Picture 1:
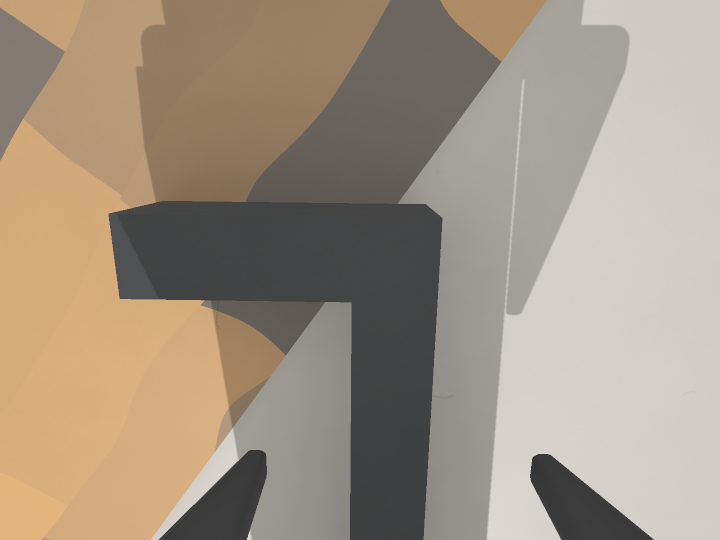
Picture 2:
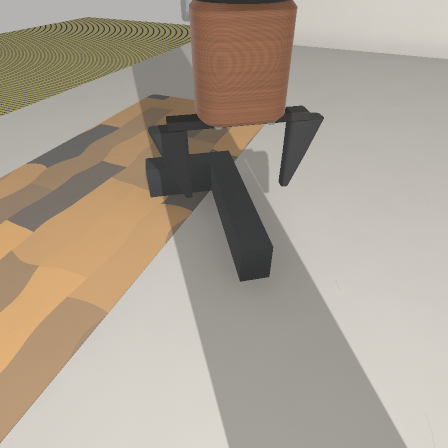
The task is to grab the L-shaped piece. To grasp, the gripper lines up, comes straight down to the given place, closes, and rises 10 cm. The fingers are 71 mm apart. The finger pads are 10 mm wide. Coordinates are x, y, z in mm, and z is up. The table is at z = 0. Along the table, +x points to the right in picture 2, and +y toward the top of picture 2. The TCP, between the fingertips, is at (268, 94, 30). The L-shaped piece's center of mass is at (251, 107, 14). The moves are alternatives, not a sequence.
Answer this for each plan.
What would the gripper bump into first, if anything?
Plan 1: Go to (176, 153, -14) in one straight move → The L-shaped piece
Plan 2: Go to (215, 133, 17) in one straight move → The L-shaped piece
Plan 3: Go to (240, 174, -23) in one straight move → The L-shaped piece
